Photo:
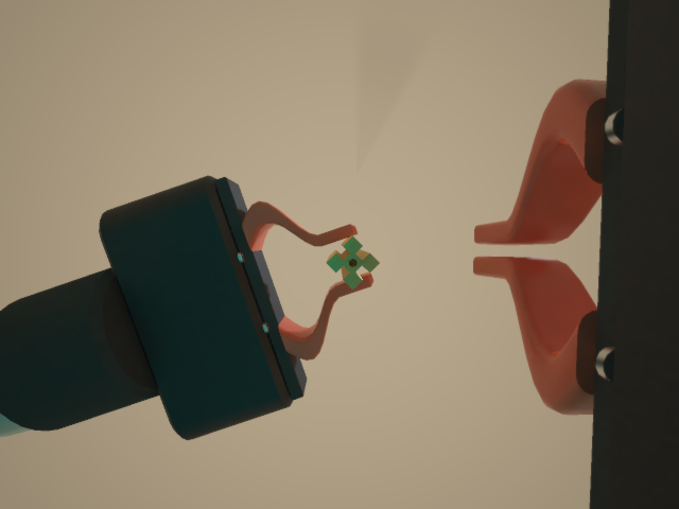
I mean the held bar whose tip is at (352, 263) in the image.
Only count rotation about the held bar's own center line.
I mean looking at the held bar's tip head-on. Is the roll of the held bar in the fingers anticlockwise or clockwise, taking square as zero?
anticlockwise
